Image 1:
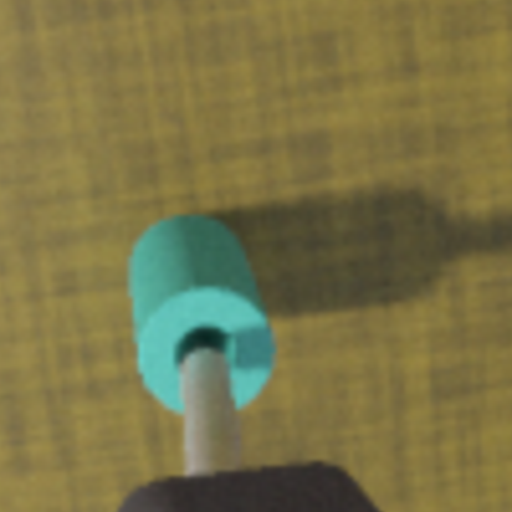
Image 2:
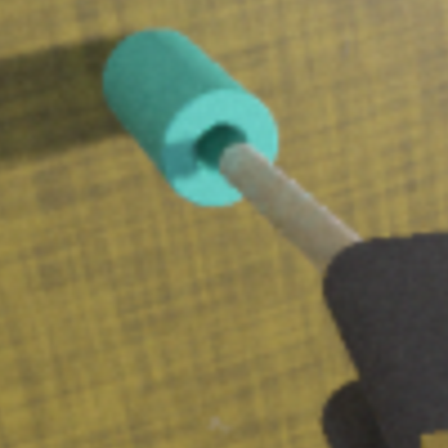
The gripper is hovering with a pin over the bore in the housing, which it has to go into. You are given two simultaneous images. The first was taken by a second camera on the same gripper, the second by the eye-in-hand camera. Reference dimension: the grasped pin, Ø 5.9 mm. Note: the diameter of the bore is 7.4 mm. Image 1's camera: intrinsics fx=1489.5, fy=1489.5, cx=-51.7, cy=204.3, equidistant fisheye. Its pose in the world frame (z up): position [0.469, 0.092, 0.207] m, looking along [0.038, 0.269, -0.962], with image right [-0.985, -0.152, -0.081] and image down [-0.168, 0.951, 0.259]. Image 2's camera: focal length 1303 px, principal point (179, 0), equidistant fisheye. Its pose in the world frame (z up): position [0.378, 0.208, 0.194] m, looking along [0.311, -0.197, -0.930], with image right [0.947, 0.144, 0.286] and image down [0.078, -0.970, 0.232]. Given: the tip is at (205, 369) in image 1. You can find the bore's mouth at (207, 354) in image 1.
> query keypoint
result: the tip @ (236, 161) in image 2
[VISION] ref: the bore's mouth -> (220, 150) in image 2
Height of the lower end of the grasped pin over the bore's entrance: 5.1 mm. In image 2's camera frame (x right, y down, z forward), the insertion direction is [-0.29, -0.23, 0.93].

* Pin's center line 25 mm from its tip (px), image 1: (213, 456)
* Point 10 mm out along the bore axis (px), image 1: (214, 384)
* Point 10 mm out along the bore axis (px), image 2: (244, 175)
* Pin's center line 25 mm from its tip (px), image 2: (314, 232)
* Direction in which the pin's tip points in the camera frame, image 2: [-0.33, -0.22, 0.92]
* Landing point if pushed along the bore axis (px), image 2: (224, 149)
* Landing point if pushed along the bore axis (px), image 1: (202, 354)
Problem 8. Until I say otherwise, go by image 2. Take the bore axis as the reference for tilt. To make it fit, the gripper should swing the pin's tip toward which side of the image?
Right
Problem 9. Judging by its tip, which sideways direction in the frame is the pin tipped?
Left
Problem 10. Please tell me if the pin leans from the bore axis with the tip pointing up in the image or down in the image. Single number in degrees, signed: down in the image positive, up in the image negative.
0.2
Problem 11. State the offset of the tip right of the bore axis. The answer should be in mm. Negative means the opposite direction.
0.6
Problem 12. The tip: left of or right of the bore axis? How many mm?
Right, 0.6 mm
